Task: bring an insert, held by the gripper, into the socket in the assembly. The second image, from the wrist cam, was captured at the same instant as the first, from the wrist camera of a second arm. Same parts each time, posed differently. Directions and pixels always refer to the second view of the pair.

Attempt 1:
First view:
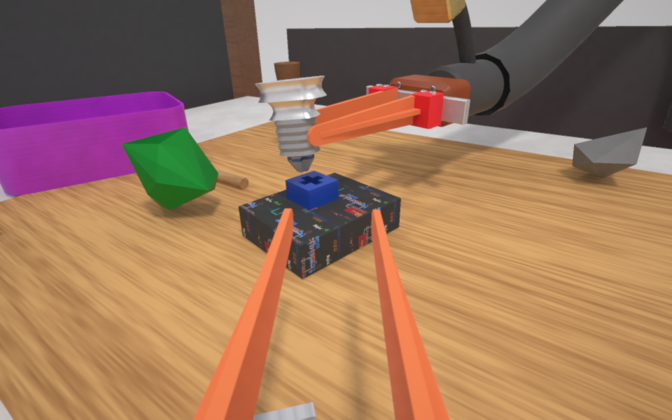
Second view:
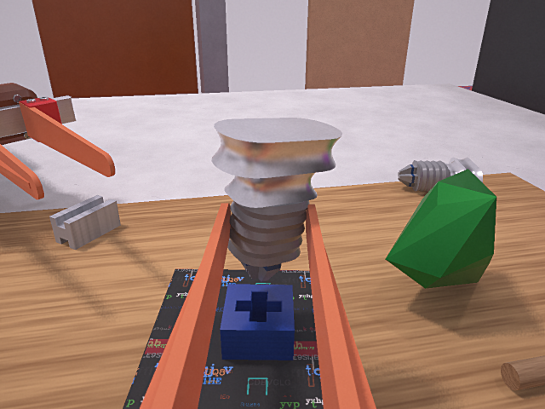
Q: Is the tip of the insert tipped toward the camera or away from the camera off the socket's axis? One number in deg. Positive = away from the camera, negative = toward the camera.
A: 0
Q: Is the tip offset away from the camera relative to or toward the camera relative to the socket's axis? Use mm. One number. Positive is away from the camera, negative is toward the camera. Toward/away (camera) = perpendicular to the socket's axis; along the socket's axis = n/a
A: 7
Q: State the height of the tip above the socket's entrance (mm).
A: 8

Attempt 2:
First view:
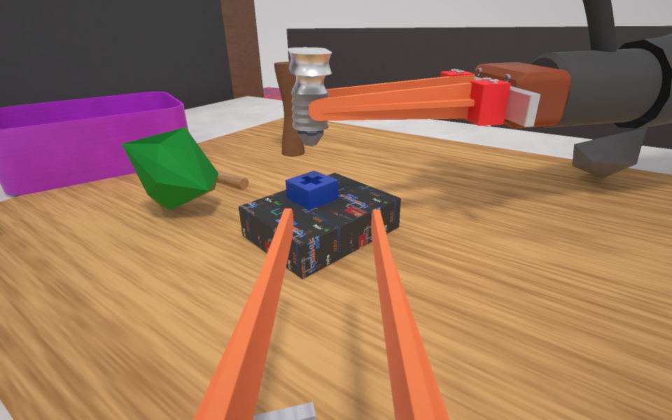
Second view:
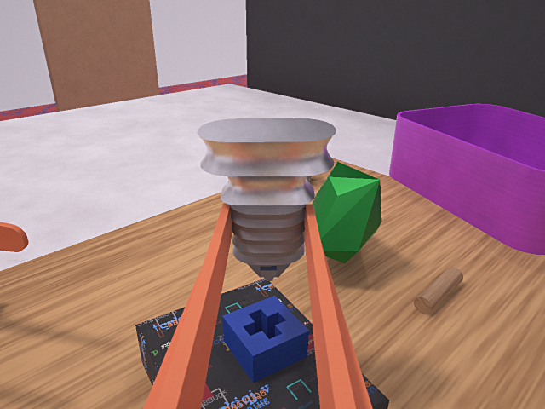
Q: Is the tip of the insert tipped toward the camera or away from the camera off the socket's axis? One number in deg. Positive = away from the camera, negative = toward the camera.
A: 2
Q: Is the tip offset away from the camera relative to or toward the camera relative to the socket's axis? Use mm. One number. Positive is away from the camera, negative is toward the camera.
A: -1
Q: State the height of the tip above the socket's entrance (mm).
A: 24

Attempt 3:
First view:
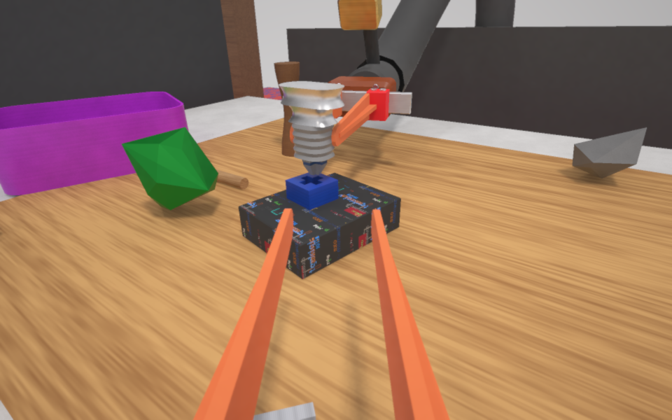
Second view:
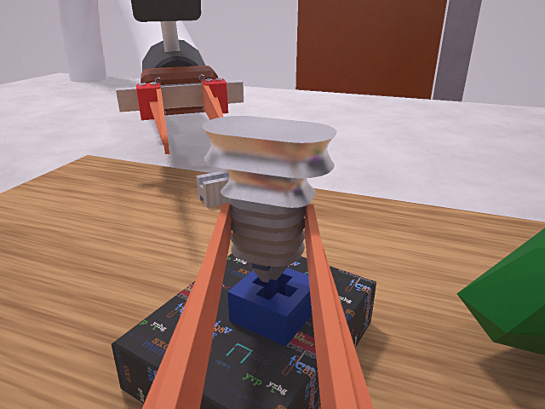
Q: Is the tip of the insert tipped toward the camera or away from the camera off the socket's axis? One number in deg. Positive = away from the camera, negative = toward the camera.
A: 0
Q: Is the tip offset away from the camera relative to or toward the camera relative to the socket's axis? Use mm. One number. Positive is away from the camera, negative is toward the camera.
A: -1
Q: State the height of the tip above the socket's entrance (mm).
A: 5
